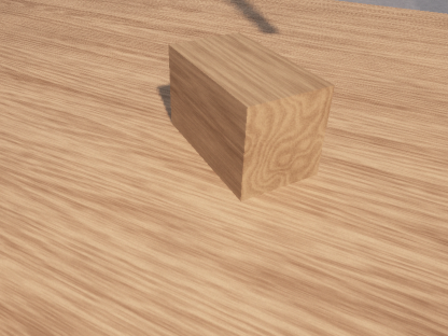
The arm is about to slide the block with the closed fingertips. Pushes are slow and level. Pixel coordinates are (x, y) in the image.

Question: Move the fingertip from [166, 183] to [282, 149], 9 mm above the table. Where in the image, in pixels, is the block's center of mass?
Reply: [240, 107]

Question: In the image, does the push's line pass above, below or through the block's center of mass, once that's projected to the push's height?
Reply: Below it

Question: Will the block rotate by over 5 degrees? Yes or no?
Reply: Yes
